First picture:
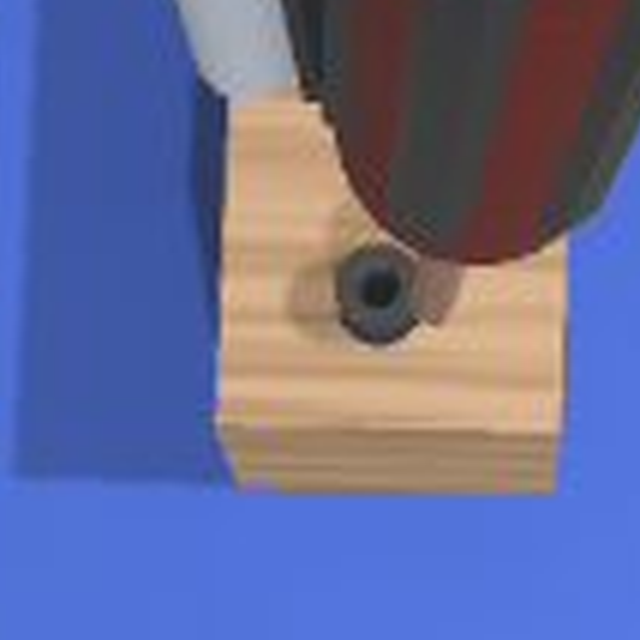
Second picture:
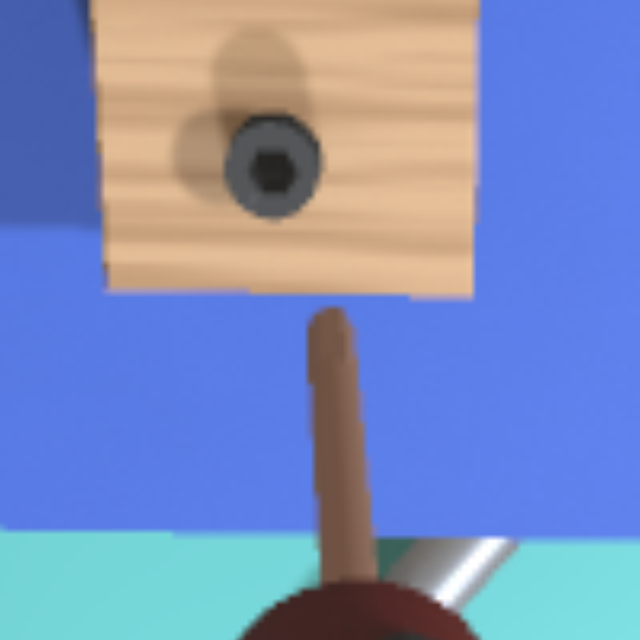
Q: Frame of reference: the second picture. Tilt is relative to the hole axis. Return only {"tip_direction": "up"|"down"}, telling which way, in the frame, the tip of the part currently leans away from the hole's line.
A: {"tip_direction": "up"}
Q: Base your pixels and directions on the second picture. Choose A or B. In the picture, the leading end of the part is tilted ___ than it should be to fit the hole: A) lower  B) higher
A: B
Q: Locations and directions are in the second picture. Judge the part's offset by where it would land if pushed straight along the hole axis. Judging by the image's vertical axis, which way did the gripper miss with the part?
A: Down
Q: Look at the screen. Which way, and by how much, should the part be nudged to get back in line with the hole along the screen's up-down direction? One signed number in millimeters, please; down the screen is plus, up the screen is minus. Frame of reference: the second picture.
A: -7.9 mm
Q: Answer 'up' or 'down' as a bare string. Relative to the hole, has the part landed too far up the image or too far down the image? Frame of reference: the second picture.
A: down
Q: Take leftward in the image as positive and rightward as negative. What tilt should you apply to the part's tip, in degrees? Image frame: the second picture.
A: -5°
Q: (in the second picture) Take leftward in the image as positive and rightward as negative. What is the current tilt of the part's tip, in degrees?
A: 5°
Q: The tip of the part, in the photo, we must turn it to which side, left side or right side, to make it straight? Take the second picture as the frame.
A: right
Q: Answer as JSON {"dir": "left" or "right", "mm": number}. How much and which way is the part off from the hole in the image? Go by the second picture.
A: {"dir": "right", "mm": 5.5}
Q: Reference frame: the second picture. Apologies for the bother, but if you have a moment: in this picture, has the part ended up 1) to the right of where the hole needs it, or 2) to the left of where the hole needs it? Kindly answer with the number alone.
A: 1
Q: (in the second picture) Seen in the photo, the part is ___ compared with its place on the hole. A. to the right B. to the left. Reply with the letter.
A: A
